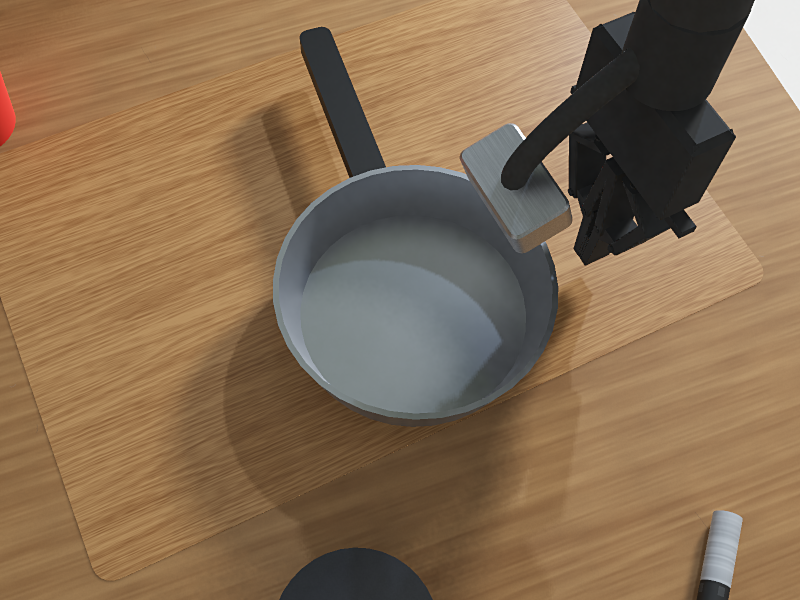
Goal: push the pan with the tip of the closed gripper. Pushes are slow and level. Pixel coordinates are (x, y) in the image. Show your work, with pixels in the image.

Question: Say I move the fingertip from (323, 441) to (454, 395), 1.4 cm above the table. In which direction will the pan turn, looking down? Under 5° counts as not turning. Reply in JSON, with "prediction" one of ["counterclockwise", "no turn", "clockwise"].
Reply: Center of mass: (409, 293)
Looking along the push, its line passes 7.2 cm right of the center of mass.
Pushing on the right turns it counterclockwise.
Answer: {"prediction": "counterclockwise"}
